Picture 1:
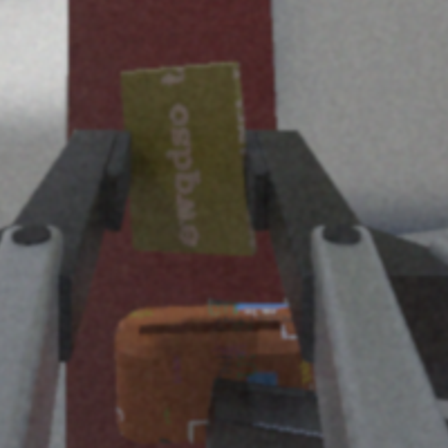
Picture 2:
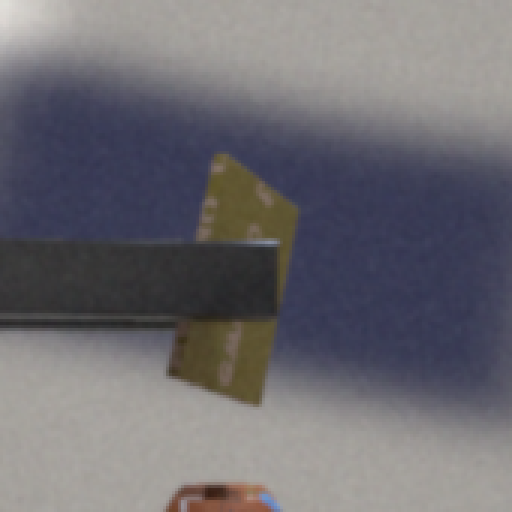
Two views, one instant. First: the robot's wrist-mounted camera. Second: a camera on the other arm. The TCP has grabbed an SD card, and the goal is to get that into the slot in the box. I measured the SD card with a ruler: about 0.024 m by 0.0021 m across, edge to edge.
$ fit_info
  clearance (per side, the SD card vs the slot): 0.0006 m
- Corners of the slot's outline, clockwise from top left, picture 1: (139, 324), (280, 320), (283, 330), (138, 334)
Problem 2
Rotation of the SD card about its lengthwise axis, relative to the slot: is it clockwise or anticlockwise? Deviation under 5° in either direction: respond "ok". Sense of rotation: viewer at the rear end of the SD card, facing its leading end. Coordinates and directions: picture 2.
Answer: Clockwise
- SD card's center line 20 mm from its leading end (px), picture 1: (182, 134)
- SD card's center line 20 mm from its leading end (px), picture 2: (243, 259)
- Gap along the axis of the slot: 13.6 mm
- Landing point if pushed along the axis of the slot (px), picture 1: (194, 327)
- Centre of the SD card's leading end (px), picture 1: (192, 251)
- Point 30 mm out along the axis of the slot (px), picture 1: (205, 158)
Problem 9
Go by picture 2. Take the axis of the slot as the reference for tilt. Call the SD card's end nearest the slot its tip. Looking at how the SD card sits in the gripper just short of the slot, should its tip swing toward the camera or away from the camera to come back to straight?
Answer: Its tip should swing 3° away from the camera.
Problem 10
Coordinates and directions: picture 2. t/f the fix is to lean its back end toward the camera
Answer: true
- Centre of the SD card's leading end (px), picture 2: (216, 392)
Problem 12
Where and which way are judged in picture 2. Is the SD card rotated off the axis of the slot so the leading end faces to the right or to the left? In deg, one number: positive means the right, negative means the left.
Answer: -12
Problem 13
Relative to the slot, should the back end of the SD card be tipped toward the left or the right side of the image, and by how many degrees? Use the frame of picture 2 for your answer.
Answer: Toward the left side, 12 degrees
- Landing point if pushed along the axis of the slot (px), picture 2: (215, 490)
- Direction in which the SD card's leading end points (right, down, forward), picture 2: [-0.20, 0.95, -0.22]
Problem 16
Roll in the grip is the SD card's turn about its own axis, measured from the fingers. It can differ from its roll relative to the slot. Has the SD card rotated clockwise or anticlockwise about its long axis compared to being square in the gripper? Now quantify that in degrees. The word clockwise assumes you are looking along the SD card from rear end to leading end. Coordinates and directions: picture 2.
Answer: 31° clockwise
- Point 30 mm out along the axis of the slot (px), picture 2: (215, 276)
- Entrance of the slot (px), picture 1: (210, 327)
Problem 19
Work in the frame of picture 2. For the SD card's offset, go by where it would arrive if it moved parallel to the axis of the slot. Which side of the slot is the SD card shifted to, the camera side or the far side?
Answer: The far side, 2.8 mm.
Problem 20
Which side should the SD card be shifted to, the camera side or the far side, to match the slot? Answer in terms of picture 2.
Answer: The camera side, 2.8 mm.
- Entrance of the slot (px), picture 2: (215, 491)
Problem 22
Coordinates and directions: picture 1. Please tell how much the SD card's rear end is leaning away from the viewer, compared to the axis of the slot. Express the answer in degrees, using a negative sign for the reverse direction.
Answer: 12
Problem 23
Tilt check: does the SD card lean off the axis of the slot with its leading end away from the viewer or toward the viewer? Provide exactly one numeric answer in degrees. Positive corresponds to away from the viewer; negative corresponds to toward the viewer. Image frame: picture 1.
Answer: -12
